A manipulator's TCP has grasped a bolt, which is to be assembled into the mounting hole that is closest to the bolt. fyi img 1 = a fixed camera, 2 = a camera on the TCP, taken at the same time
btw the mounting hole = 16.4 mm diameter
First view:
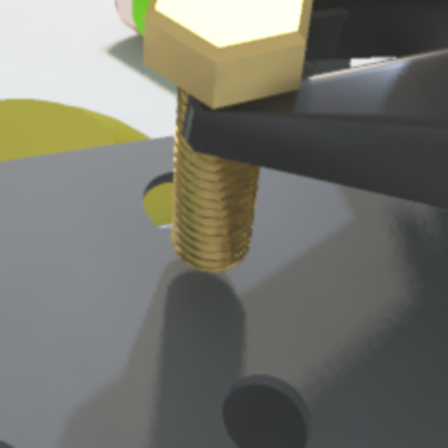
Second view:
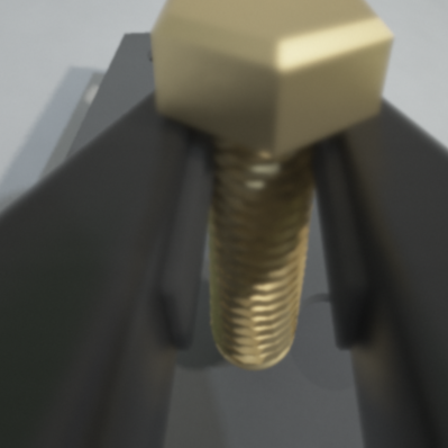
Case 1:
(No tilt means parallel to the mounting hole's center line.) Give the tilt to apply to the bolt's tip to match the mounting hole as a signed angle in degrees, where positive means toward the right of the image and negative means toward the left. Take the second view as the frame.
+2.8°
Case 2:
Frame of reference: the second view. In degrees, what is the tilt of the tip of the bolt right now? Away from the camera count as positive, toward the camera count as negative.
-7.3°
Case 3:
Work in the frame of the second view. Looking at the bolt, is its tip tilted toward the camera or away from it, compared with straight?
toward
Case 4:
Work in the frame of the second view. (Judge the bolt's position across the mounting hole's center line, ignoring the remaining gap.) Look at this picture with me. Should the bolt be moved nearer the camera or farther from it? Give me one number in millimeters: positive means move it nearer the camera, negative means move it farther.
-2 mm
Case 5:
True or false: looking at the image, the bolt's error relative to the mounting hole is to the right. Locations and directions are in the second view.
False
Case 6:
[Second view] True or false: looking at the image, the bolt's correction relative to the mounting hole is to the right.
True
